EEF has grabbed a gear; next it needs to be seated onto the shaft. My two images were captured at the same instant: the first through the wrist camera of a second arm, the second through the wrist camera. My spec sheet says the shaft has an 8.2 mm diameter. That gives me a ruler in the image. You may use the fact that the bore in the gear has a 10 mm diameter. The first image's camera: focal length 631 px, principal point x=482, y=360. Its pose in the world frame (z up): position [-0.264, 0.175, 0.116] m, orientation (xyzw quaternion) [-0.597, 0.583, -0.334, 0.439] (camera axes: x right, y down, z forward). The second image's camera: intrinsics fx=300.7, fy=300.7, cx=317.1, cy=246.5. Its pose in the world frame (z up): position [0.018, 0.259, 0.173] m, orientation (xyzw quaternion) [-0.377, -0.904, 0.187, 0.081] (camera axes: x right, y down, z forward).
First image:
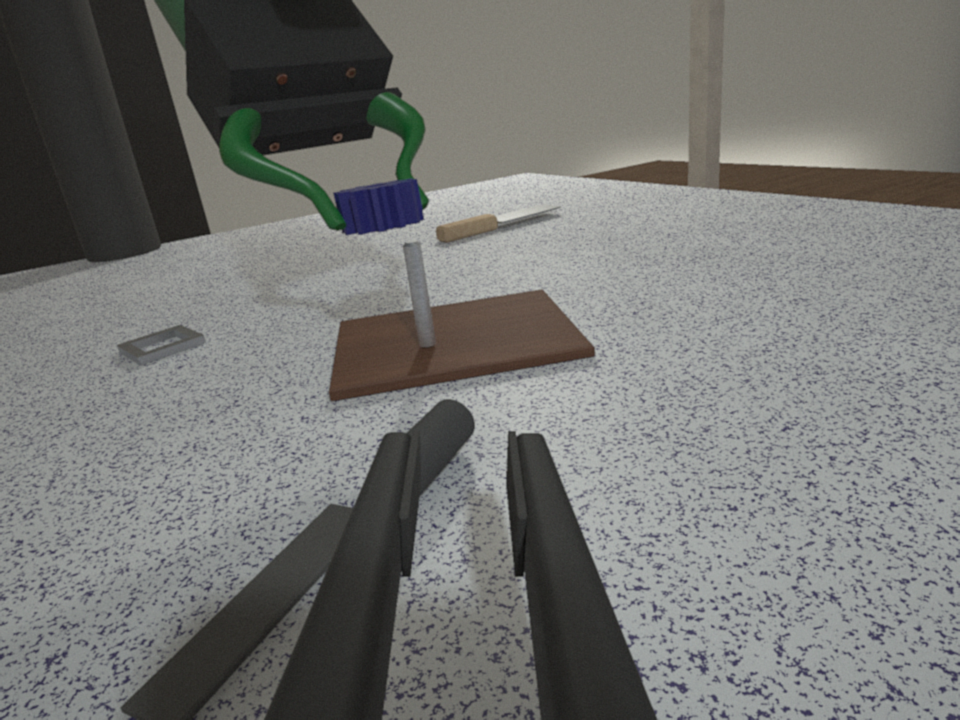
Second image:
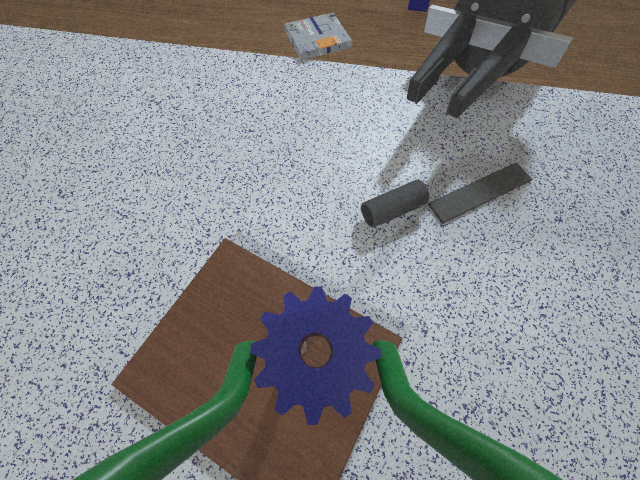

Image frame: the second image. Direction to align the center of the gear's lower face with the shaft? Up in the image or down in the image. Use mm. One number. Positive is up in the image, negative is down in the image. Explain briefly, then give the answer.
Leading end at x=315, y=351, shaft at x=291, y=334
Gap along the axis ≈ 8.2 mm
Pushed straight on, it lands at x=315, y=353
Its miss has a component of 18.4 px down in the image
Scale that way ≈ 2.85 px/mm
Offset = 18.4 / 2.85 = 6.5 mm
Answer: +6.5

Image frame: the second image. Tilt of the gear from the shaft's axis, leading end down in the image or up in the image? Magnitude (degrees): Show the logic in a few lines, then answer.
Leading end at x=315, y=351
10 mm back along its center line: x=315, y=350
If it were straight, that would be at x=315, y=348
The difference has a component of 2.2 px down in the image
At about 3.43 px/mm, that's 2.2 / 3.43 = 0.6 mm
Its top leans asin(0.6 / 10) = 3° that way, so its leading end points up in the image
Answer: up, 3 degrees

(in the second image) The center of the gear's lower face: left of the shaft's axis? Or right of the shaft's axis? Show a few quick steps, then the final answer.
Leading end at x=315, y=351, shaft at x=291, y=334
Gap along the axis ≈ 8.2 mm
Pushed straight on, it lands at x=315, y=353
Its miss has a component of 24.3 px right
Scale that way ≈ 2.72 px/mm
Offset = 24.3 / 2.72 = 8.9 mm
Answer: right
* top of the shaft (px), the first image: x=411, y=241
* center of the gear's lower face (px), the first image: x=383, y=226
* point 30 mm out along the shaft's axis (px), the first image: x=400, y=173
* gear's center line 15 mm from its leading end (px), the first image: x=376, y=192
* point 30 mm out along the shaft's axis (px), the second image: x=284, y=320
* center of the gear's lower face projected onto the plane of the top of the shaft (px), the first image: x=386, y=244
